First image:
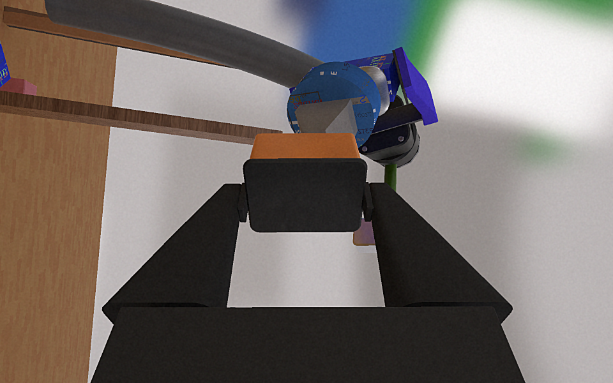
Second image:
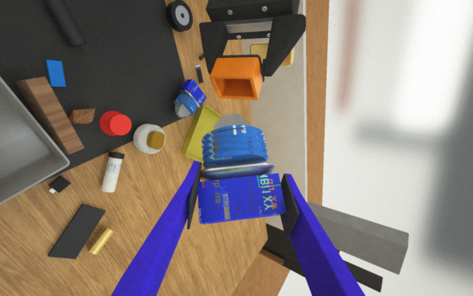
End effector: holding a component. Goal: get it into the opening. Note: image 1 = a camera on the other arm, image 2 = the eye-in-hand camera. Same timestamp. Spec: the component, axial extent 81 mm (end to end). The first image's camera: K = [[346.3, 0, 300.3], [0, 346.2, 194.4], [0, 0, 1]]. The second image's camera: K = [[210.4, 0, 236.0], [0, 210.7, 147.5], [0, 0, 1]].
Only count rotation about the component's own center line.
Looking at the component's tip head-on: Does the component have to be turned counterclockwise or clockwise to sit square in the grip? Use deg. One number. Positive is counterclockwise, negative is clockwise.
7.0

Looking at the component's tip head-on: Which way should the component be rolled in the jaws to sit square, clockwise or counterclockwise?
Counterclockwise
